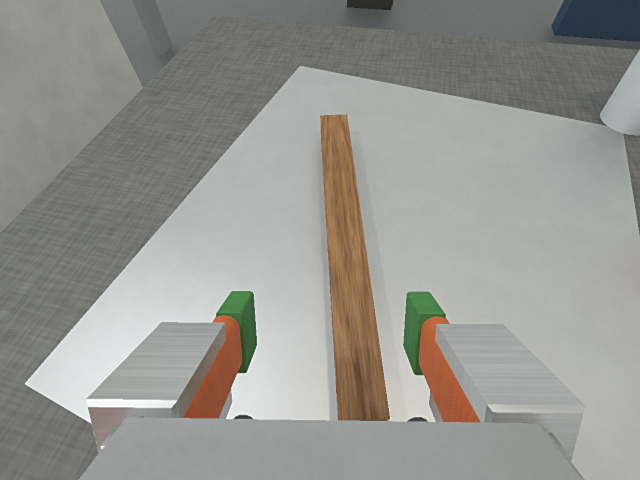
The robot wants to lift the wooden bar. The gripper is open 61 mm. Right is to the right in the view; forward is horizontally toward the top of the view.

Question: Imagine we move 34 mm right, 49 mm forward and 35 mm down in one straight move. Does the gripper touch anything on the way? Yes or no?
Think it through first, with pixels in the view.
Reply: Path of the gripper's tip: (329, 319) to (386, 259)
Height above the table: 91 mm to 56 mm
Nothing is in the way.
Answer: No

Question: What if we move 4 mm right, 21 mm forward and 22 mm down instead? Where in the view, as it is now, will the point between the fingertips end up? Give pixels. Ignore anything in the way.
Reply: (336, 295)

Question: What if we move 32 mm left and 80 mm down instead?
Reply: (277, 367)
